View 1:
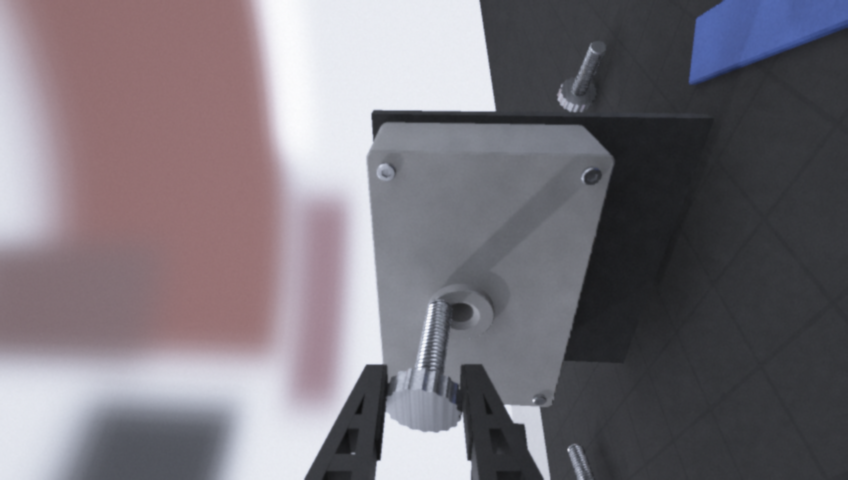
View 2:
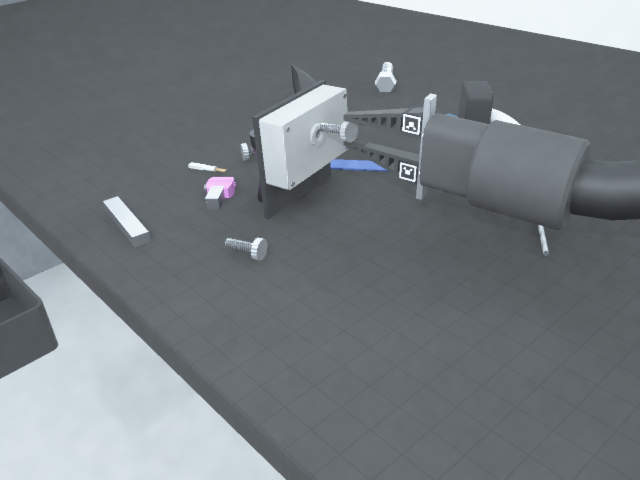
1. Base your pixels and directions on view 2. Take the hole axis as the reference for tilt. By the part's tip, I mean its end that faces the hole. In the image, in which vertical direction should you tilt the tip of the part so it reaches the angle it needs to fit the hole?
Up
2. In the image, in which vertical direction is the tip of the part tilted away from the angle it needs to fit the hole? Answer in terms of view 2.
Down
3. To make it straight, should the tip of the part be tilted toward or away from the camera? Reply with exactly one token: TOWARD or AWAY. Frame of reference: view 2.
TOWARD
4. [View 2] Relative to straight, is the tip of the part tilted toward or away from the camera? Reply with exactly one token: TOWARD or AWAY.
AWAY
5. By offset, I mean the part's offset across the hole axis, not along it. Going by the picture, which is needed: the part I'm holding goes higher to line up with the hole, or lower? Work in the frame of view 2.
lower
